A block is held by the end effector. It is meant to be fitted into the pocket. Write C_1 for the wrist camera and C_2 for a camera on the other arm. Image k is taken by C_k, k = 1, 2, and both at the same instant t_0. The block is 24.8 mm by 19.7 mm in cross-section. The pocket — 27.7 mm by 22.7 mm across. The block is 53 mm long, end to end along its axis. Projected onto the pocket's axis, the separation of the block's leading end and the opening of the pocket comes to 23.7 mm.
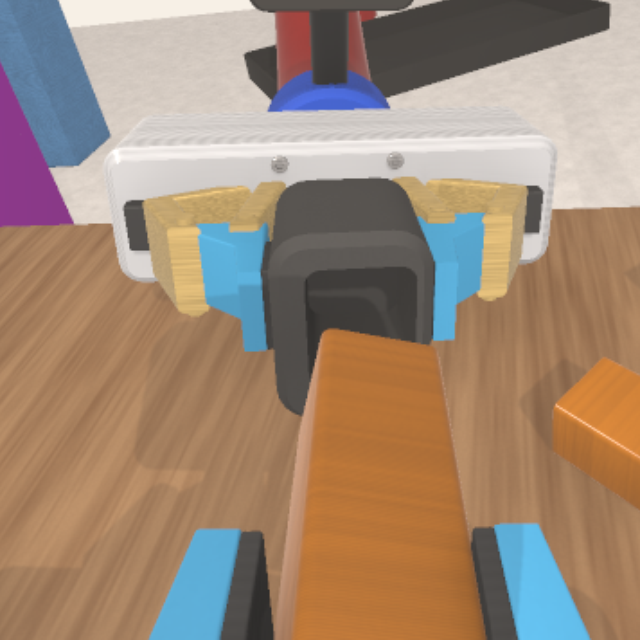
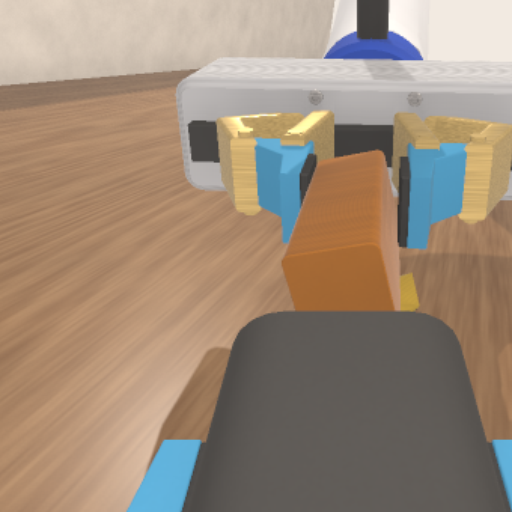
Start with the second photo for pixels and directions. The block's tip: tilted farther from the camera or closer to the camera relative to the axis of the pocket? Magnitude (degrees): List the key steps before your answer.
Tip at x=342, y=303
50 mm back along its center line: x=357, y=198
If it were straight, that would be at x=343, y=191
The difference has a component of 6.4 px farther from the camera
At about 3.15 px/mm, that's 6.4 / 3.15 = 2.0 mm
Its tail end leans asin(2.0 / 50) = 2° that way, so its tip points closer to the camera
Final answer: Closer, 2 deg
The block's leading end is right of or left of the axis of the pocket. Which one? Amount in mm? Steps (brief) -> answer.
Tip at x=342, y=303, pocket at x=335, y=407
Gap along the axis ≈ 23.7 mm
Pushed straight in, it lands at x=341, y=398
Its miss has a component of 6.0 px right
Scale that way ≈ 6.3 px/mm
Offset = 6.0 / 6.3 = 1.0 mm
Final answer: Right, 1.0 mm
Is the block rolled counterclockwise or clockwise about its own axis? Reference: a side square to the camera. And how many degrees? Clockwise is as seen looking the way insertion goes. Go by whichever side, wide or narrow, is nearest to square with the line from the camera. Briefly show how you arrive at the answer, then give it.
Across its tip, its midline runs from x=294, y=310 to x=391, y=296
Square to the camera, that would run from x=293, y=296 to x=392, y=310
So it's rolled about 20° clockwise
Final answer: Clockwise, 20 deg
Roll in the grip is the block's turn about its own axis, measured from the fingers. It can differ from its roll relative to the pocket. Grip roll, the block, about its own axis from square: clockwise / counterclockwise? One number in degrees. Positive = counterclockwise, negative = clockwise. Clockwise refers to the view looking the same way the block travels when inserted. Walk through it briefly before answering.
Across its tip, its midline runs from x=294, y=310 to x=391, y=296
Square in the fingers, that would run from x=293, y=301 to x=392, y=305
So it's rolled about 13° clockwise
Final answer: -13
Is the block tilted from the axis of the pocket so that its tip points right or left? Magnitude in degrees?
Left, 5 deg
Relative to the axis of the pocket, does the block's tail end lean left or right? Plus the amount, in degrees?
Right, 5 deg
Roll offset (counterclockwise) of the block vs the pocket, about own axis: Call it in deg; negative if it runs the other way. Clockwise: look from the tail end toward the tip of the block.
-13
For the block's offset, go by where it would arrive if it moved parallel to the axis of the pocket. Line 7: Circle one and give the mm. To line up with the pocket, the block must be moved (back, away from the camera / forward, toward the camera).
Back, away from the camera, 1.9 mm
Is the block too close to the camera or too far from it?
Too close
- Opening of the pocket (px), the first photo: x=361, y=328
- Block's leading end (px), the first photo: x=366, y=395
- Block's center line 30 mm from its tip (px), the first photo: x=367, y=552
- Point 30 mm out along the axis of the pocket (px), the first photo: x=375, y=428
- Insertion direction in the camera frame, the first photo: [-0.10, -0.38, 0.92]
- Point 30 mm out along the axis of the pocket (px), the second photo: x=338, y=291
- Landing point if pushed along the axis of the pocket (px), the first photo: x=357, y=321
